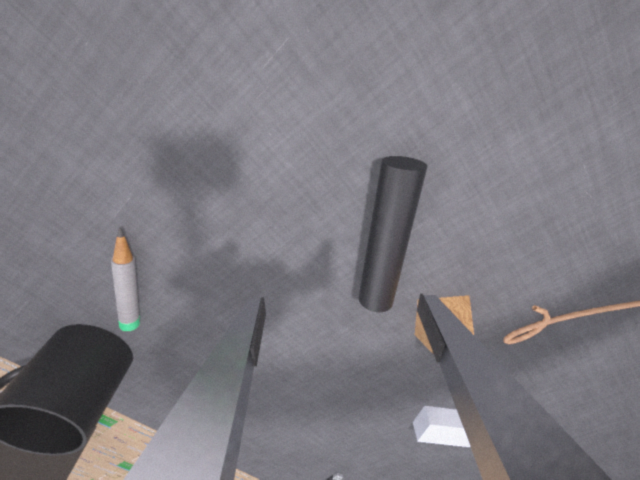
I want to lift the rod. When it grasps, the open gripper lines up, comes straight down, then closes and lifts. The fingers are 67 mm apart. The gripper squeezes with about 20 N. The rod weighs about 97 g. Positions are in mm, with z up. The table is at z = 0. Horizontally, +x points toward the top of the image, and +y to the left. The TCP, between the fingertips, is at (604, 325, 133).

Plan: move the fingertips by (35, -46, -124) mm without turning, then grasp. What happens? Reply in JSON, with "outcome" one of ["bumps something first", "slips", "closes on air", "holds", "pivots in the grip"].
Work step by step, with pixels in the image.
Open fingertips: (347, 146) and (441, 144)
Their height above the table: 9 mm
Way in: clear.
Between the pads: nothing. They close 4 mm to the side of it.
Answer: {"outcome": "closes on air"}

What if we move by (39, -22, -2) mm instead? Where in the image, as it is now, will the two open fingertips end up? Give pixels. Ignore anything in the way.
(315, 225) and (492, 222)

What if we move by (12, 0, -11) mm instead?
(266, 268) and (415, 265)
